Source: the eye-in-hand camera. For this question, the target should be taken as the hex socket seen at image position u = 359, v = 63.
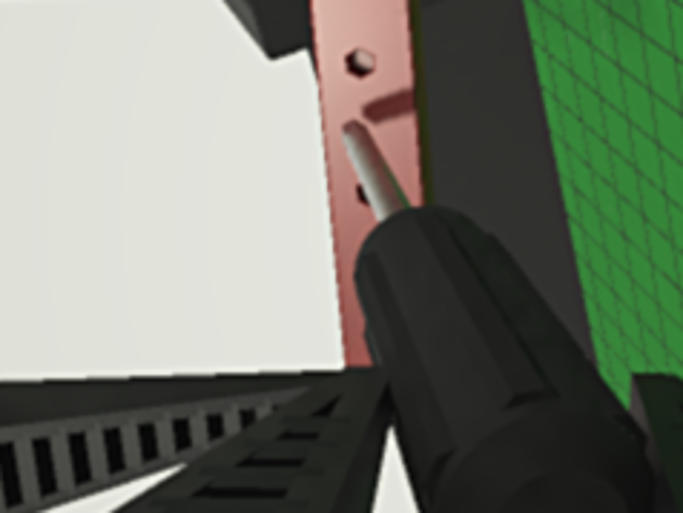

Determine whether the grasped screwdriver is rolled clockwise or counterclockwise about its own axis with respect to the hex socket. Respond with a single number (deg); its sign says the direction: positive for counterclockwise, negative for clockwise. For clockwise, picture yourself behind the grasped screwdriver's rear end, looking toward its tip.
-4
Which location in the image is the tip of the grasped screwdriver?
[353, 131]
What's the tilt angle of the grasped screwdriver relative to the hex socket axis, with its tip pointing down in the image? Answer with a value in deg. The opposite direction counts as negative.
1
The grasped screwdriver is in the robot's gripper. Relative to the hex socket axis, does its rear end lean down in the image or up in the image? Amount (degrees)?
Up, 1 degree
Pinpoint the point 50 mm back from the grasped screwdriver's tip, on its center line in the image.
[387, 198]
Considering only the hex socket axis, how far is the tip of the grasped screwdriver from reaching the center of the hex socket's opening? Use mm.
Unclear when looking along the axis: probably 0 to 19 mm. A look from the side would help.
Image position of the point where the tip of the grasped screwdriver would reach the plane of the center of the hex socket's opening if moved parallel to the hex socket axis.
[361, 119]
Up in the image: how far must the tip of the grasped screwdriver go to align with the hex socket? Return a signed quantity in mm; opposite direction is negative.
10
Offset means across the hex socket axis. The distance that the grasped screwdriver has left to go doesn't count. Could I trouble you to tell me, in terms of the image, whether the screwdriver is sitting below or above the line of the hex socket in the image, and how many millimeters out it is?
Below, 10 mm
